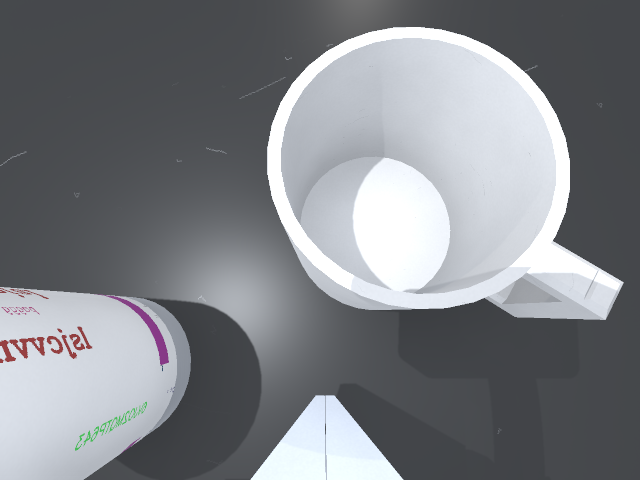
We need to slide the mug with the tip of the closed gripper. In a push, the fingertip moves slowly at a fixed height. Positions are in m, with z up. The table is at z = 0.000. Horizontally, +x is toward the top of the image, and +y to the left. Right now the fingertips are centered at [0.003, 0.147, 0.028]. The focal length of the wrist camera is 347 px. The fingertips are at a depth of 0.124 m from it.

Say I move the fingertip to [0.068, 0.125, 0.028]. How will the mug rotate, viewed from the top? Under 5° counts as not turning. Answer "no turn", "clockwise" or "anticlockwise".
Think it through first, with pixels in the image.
The push goes from [325, 403] to [379, 227].
In the image, it goes mostly up.
The center of mass is at [399, 216]. Projected to the push's height, it's at [396, 219].
The push's line passes left of the center of mass.
Pushing up, left of the center of mass, turns it clockwise.
Answer: clockwise

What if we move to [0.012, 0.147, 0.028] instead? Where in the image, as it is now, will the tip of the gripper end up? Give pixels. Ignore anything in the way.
[325, 377]
